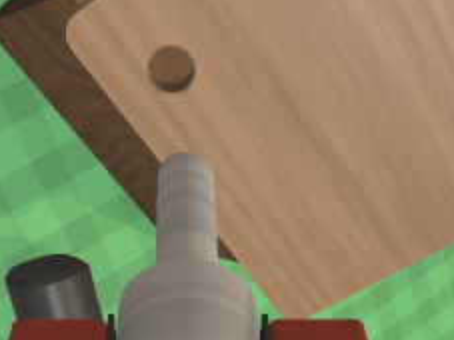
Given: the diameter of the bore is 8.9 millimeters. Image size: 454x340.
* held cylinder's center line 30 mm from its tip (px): [187, 309]
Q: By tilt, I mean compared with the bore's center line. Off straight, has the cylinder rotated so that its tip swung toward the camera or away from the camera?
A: Toward the camera
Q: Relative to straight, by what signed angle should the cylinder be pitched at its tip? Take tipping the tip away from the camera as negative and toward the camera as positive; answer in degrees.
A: -6°
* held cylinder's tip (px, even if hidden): [185, 173]
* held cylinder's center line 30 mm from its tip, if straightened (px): [185, 290]
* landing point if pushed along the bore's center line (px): [186, 71]
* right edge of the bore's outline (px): [193, 71]
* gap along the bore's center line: 4.0 cm
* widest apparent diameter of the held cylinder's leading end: 45 px
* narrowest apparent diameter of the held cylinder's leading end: 39 px
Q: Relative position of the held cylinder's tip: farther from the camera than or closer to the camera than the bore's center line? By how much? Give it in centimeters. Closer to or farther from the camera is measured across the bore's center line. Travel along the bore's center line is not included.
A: 0.0 cm
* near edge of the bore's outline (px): [171, 47]
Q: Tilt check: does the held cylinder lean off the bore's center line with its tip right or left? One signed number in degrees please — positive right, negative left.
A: -1
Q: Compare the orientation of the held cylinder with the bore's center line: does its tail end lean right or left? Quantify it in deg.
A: right, 1°
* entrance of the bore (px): [170, 70]
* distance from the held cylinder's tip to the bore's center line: 0.3 cm
